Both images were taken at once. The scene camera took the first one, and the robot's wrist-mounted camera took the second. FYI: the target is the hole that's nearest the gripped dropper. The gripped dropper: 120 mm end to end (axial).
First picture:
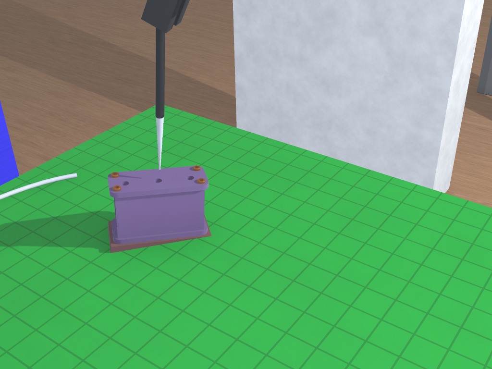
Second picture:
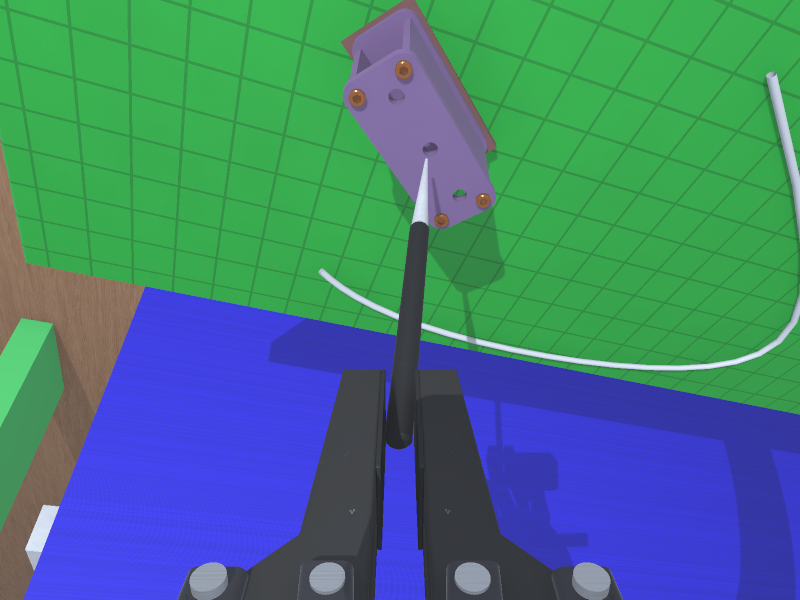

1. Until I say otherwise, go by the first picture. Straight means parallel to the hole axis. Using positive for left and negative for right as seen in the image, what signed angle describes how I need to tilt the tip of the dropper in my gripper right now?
-2°

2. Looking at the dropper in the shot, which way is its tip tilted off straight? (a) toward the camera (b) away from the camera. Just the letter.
a

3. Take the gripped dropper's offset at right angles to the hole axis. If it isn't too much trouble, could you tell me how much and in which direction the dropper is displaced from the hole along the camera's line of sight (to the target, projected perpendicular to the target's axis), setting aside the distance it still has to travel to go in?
1 mm away from the camera

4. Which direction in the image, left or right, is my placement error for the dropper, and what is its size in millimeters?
Right, 1 mm

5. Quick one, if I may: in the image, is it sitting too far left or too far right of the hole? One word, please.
right

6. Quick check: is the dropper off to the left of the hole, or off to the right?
It's off to the right.
